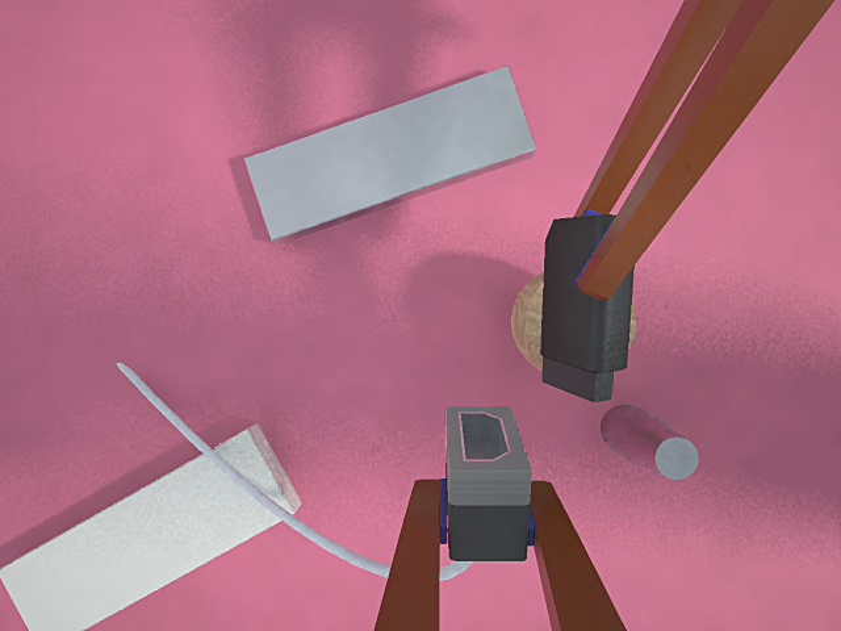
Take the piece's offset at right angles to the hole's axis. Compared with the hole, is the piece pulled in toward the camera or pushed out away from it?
Pushed out

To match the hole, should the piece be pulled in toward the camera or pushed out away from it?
Pulled in

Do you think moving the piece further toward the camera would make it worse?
No

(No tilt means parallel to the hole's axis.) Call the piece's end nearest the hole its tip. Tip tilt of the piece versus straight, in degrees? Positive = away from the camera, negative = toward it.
-9°

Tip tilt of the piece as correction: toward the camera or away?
As correction, the tip should be tilted 9° away from the camera.

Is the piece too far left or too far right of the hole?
right

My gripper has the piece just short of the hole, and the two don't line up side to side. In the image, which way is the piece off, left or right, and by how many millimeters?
Right, 25.3 mm
